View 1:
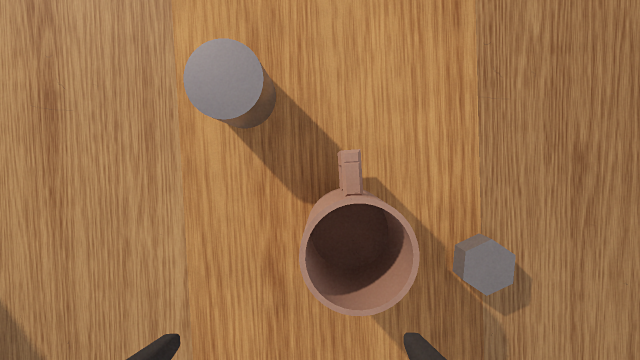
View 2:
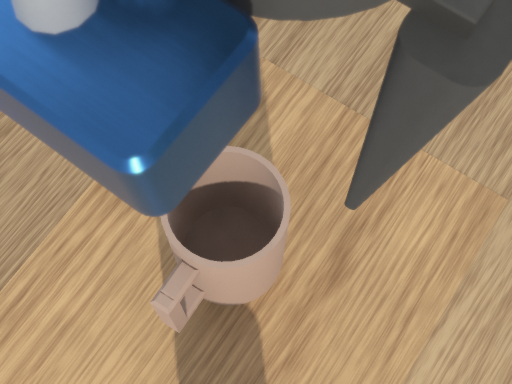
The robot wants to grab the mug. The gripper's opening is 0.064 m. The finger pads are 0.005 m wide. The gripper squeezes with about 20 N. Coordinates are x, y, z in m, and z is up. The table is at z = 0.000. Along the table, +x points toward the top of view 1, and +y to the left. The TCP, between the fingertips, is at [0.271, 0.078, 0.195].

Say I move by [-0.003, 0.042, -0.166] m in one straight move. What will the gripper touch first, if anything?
The mug

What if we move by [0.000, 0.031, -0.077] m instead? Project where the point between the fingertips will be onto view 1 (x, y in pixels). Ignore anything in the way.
[243, 265]
